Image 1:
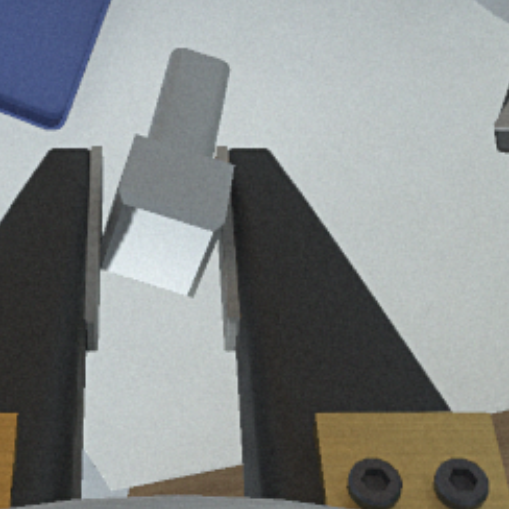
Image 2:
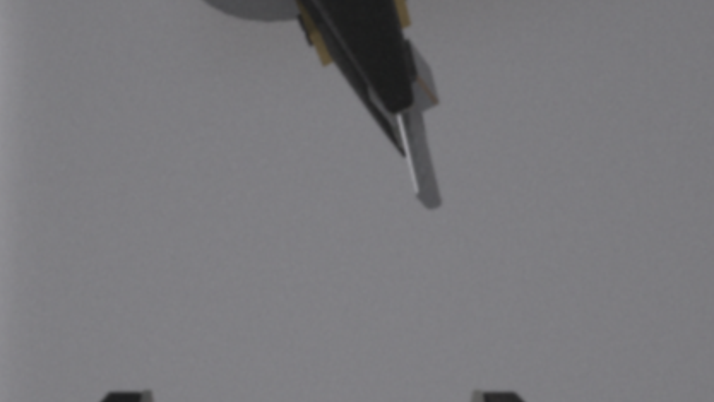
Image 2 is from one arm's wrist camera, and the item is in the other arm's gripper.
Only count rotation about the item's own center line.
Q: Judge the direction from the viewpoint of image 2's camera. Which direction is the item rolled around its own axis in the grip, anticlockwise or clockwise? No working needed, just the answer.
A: Anticlockwise
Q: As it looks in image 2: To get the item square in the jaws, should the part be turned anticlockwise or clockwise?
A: Clockwise
